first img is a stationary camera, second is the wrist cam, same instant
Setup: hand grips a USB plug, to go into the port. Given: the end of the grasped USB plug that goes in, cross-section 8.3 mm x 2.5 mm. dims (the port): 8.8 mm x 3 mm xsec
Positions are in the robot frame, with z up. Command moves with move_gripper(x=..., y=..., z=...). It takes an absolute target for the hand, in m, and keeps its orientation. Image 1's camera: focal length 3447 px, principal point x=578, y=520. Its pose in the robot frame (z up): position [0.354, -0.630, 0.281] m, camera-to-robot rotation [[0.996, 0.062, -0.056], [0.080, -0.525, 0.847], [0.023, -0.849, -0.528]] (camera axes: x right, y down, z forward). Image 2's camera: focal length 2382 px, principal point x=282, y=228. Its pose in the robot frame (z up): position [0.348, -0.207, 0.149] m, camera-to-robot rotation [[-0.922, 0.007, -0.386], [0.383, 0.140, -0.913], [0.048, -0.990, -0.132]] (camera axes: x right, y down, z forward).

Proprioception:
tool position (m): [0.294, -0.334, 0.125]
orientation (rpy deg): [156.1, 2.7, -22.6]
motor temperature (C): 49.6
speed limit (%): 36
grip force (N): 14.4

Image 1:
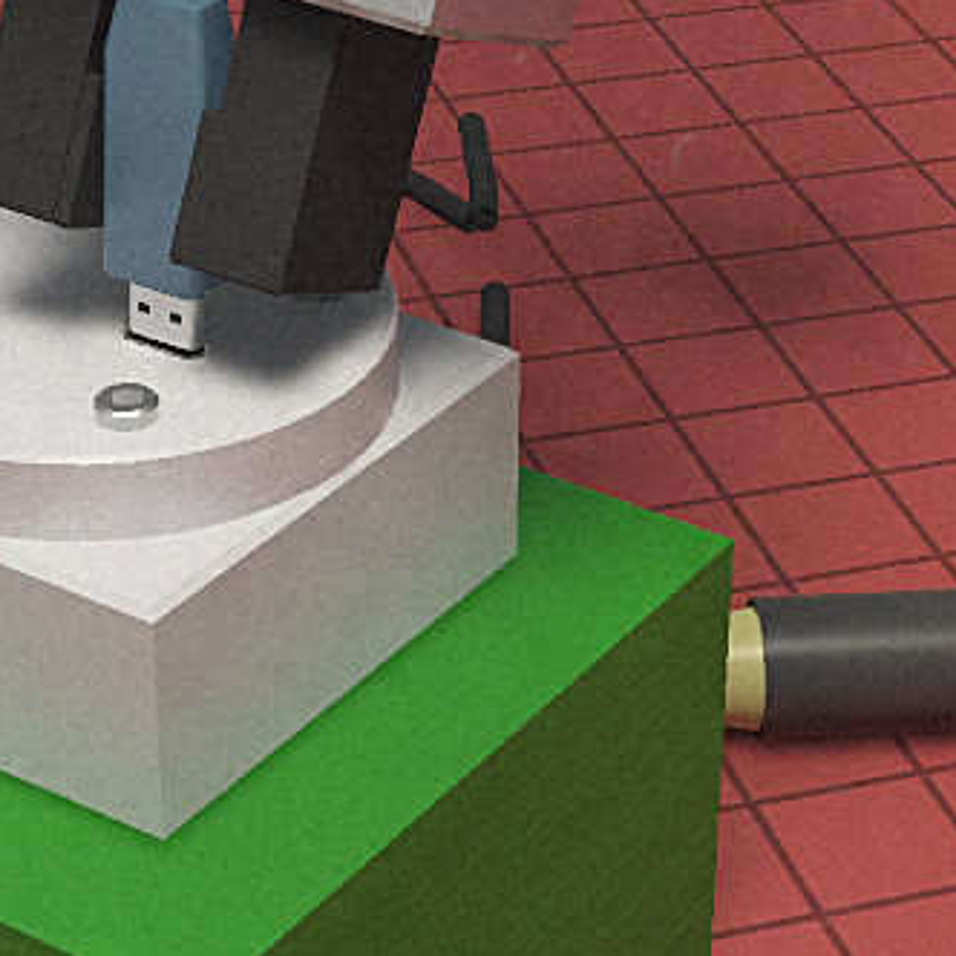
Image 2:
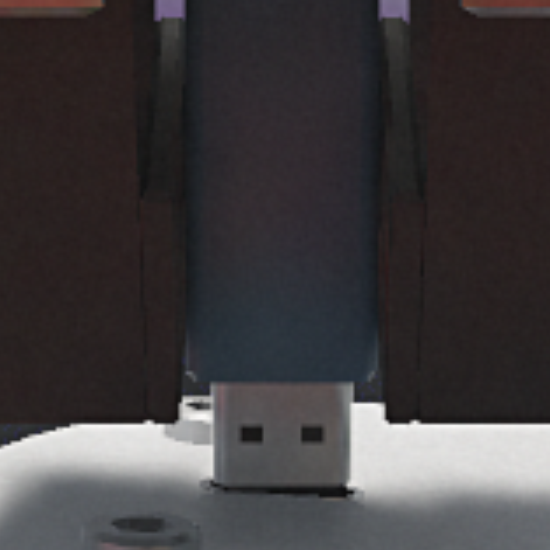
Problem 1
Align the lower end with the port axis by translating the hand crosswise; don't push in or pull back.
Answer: move_gripper(x=0.294, y=-0.334, z=0.125)
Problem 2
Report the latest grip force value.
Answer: 14.4 N
